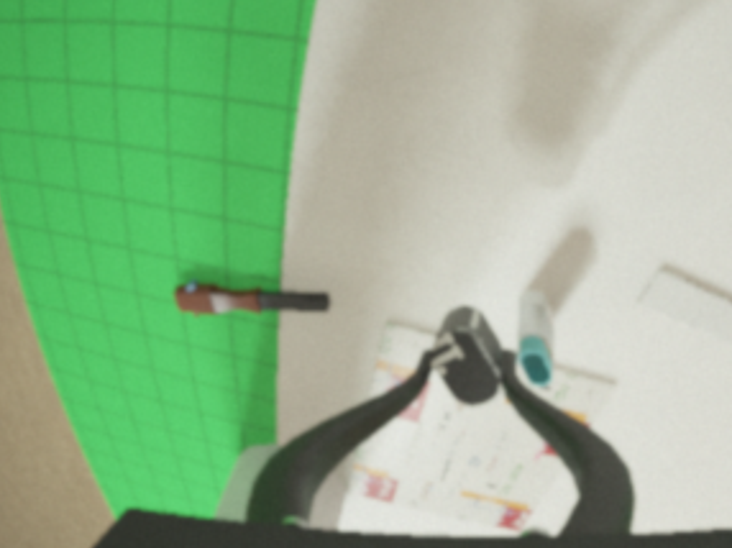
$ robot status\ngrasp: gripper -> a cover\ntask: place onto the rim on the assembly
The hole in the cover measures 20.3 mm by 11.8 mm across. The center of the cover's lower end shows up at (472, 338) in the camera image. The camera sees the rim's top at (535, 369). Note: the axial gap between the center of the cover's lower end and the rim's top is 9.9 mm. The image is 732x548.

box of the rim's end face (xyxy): [518, 350, 553, 386]
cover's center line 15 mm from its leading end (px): (468, 355)
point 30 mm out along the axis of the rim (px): (535, 431)
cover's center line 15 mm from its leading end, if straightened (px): (468, 370)
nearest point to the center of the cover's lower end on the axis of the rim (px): (535, 388)
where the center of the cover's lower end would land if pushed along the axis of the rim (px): (474, 319)
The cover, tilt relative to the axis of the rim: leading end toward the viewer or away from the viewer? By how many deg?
20.6° away
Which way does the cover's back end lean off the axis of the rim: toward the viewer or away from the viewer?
toward
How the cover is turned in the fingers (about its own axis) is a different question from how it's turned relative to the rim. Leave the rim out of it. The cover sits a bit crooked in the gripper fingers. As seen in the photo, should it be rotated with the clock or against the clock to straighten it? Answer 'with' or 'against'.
with
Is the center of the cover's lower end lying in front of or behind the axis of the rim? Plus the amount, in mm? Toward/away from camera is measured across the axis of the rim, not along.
20.9 mm in front
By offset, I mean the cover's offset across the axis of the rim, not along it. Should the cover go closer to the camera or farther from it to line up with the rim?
Farther
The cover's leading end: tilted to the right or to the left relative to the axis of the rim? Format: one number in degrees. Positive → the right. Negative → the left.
-0.3
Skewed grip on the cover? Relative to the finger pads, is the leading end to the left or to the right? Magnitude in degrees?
0.0°
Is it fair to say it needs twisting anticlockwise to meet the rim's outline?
No
